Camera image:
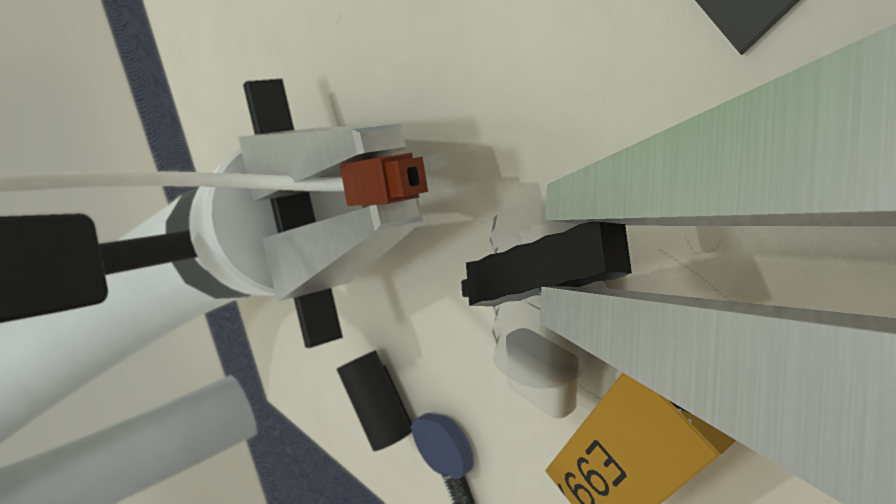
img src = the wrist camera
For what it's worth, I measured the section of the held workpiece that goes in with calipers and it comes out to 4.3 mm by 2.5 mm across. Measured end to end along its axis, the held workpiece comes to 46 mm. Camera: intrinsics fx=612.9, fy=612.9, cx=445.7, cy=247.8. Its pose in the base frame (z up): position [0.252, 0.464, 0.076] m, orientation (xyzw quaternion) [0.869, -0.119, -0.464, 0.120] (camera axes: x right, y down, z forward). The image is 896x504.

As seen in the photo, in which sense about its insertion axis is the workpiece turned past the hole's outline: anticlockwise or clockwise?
clockwise
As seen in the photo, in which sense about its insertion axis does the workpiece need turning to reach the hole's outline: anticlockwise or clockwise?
anticlockwise
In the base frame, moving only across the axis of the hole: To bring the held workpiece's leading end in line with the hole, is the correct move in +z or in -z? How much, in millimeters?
-z, 1 mm
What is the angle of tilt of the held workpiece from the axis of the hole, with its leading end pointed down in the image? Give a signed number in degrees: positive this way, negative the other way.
+15
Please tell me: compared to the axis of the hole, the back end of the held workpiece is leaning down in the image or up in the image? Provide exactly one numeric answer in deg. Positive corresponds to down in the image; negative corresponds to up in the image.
-15
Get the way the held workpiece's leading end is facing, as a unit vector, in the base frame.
[-0.99, -0.10, 0.08]
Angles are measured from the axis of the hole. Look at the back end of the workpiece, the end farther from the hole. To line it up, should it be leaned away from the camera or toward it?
Toward it
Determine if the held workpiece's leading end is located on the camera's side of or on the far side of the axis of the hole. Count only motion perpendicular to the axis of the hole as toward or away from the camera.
Far side
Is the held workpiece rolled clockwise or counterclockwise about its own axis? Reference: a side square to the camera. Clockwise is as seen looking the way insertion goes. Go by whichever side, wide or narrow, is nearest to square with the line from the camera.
Clockwise
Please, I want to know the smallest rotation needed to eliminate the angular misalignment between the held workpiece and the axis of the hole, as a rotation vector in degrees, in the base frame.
[0, -7, -13]
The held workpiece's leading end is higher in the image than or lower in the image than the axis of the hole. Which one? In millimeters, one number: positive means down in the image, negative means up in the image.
+27
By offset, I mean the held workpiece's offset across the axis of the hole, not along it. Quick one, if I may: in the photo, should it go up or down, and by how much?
Up, 27 mm
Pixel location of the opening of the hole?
(413, 176)
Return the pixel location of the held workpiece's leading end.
(465, 288)
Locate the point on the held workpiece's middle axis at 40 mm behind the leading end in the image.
(591, 253)
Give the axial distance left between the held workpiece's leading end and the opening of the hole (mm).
12 mm
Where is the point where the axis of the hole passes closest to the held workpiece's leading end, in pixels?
(439, 173)
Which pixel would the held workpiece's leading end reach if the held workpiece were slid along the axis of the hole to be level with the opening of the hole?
(438, 284)
